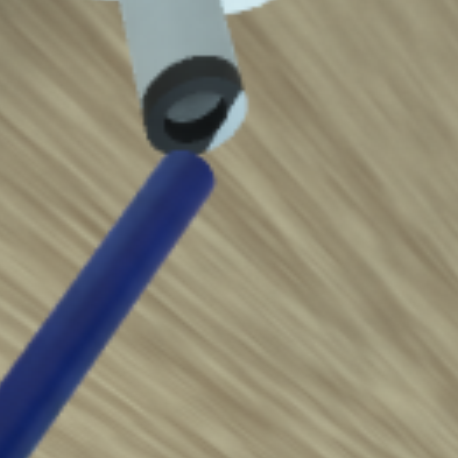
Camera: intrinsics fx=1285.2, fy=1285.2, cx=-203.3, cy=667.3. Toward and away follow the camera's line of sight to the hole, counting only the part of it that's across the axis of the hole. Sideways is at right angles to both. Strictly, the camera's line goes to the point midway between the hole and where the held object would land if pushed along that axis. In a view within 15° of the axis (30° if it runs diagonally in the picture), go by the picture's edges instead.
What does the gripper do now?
Tilt the grasped peg's back end 30.8 deg right and 16.6 deg farther from the camera, pivoting on its leading end. Move the grasped peg 1.5 mm right and 1.0 mm farther from the camera. Then slide it straight in.
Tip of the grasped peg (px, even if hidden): (188, 173)
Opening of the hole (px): (195, 118)
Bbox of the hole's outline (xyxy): [163, 92, 227, 142]
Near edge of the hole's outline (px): (190, 94)
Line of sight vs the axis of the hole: 44.6 deg
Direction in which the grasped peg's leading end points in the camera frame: [0.54, -0.75, 0.37]
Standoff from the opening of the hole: 6.4 mm
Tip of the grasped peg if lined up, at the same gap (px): (208, 175)
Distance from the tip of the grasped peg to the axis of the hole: 1.7 mm
